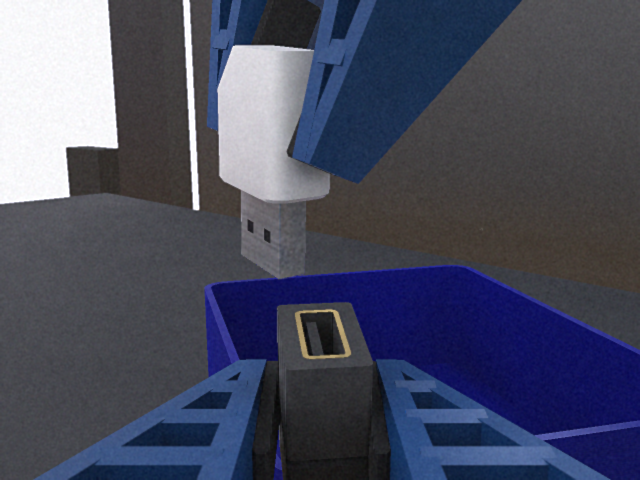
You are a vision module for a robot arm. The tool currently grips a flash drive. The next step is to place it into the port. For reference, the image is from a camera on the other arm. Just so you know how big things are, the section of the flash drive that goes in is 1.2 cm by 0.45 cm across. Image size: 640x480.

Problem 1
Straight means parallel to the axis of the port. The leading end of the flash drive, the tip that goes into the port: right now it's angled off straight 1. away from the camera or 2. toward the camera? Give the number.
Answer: 2

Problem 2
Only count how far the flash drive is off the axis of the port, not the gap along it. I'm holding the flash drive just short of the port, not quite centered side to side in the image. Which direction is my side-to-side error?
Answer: Leftward.

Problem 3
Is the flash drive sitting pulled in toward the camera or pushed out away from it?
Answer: Pushed out away from the camera, 15 mm.

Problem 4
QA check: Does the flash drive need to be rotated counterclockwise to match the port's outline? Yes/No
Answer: No
